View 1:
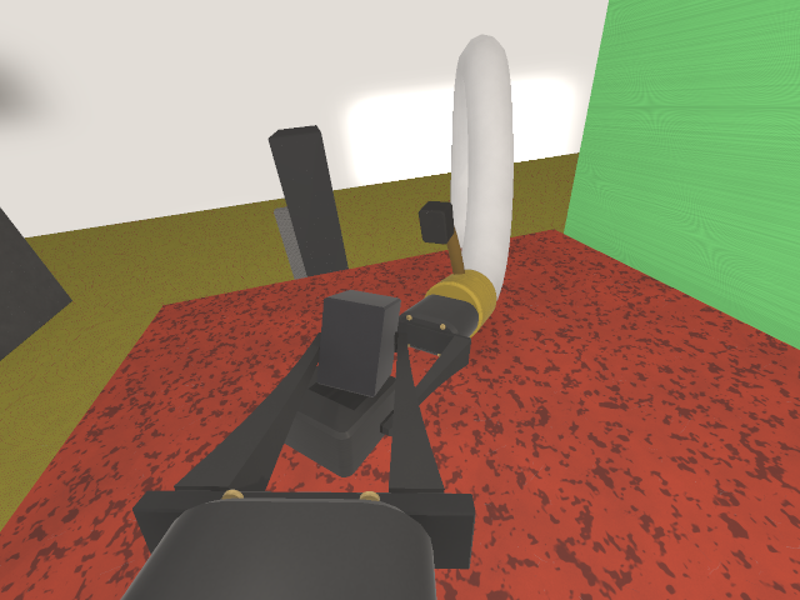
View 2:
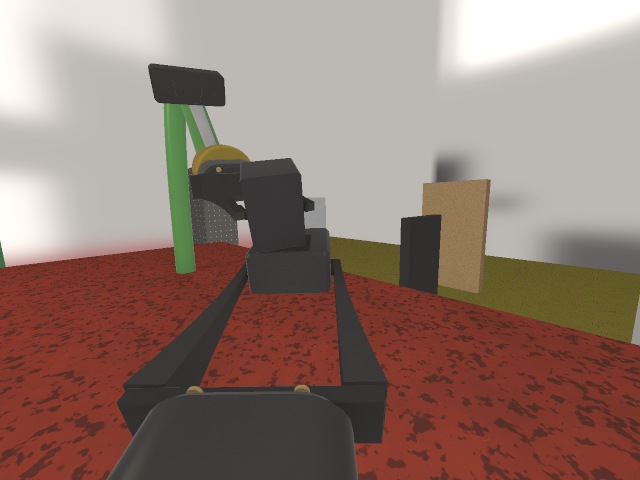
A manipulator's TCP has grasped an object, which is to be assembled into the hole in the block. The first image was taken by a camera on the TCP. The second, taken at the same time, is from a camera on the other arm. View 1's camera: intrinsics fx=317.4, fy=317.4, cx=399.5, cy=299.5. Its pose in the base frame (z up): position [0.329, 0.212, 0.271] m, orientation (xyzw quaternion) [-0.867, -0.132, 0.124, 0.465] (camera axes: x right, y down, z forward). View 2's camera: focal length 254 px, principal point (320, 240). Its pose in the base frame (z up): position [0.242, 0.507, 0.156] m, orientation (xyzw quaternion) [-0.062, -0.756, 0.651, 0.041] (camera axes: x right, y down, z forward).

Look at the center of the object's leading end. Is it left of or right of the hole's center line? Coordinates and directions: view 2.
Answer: left

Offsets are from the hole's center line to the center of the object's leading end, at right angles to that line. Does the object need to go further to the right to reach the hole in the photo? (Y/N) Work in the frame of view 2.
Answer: Y

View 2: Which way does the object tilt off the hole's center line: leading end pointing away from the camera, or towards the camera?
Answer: away

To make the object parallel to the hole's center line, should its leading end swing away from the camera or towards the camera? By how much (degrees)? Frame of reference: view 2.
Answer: 13.4° towards

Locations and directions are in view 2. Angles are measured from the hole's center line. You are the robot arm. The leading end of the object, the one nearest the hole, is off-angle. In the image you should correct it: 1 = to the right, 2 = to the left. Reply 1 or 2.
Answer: 2

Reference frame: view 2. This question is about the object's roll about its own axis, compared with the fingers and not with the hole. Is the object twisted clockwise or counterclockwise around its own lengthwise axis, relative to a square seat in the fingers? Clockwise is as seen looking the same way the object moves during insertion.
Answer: clockwise

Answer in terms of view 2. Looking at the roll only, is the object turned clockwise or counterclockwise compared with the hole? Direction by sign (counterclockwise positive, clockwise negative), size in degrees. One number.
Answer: 14.9

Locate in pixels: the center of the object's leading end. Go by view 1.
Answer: (356, 379)

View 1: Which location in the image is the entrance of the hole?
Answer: (348, 382)

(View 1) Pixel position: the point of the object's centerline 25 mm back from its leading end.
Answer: (360, 339)

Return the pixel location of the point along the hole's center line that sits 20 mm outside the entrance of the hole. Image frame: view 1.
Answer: (347, 355)

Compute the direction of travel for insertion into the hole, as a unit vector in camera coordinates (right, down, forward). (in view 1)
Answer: [-0.02, 0.92, 0.39]

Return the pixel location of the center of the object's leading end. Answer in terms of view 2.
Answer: (278, 236)

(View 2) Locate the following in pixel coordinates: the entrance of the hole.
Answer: (286, 242)

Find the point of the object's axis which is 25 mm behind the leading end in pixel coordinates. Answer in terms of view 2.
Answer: (273, 204)

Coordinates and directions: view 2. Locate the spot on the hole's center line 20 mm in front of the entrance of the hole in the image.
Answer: (284, 215)

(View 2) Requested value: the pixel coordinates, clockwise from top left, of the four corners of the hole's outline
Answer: (267, 235), (311, 234), (309, 251), (257, 252)

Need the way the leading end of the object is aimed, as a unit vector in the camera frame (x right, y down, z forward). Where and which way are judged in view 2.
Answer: [0.03, 0.83, 0.55]

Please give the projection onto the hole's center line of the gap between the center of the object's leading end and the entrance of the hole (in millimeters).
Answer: 4.7

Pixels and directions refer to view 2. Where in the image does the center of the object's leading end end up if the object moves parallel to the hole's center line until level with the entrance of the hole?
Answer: (278, 242)

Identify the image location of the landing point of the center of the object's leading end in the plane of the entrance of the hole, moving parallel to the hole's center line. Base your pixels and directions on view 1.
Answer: (356, 385)
